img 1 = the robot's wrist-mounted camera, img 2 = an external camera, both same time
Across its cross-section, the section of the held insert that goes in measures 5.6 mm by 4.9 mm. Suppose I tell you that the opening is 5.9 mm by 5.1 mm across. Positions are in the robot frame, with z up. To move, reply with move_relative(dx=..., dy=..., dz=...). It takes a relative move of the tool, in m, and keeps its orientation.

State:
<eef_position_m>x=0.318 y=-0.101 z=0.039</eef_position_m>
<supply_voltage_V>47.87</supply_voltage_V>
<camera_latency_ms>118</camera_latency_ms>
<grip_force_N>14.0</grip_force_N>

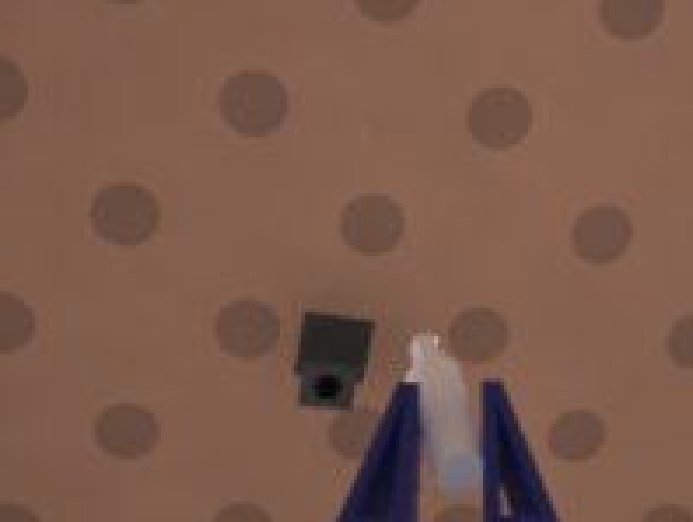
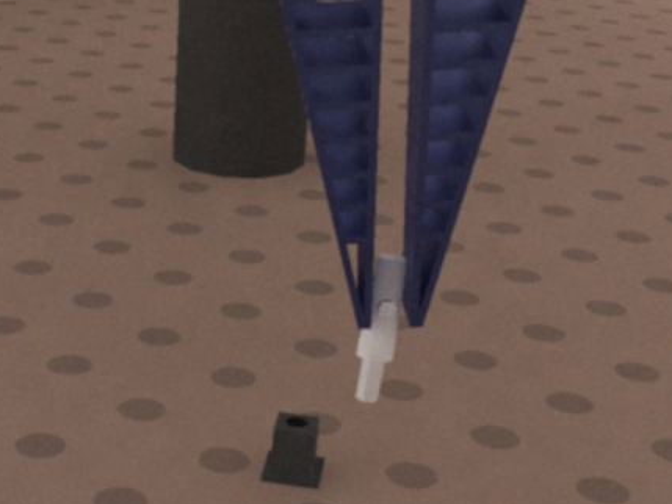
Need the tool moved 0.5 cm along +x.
move_relative(dx=0.005, dy=0.000, dz=0.000)
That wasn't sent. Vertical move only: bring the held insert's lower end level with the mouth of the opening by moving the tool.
move_relative(dx=0.000, dy=0.000, dz=-0.003)
